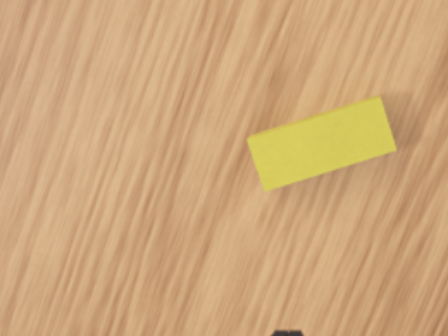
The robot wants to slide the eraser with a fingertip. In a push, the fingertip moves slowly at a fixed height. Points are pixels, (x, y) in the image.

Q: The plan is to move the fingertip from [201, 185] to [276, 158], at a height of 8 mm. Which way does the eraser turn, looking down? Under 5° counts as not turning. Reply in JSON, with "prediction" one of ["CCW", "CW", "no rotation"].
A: {"prediction": "no rotation"}
